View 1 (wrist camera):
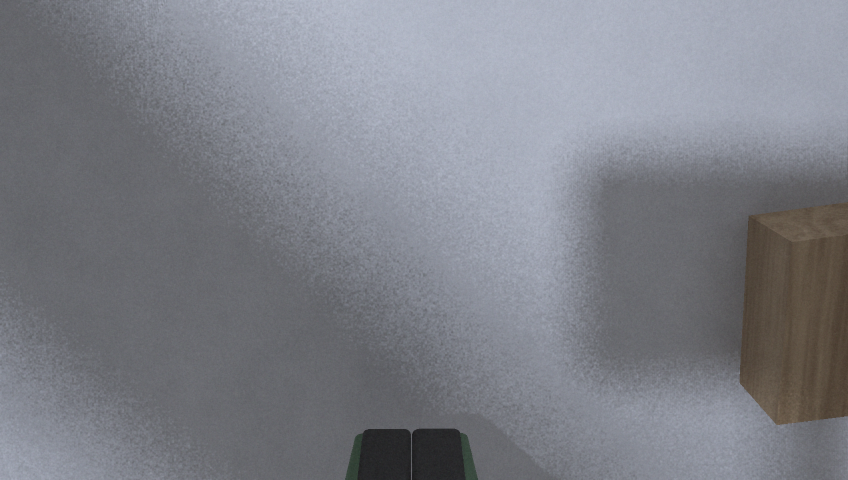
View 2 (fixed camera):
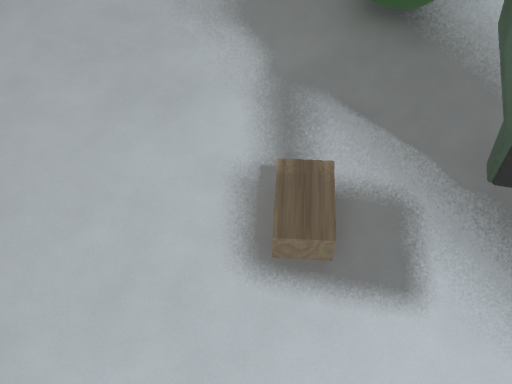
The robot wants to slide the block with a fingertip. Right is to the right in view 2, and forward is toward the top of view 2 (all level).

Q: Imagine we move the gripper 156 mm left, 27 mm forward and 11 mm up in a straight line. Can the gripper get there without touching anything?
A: Yes.
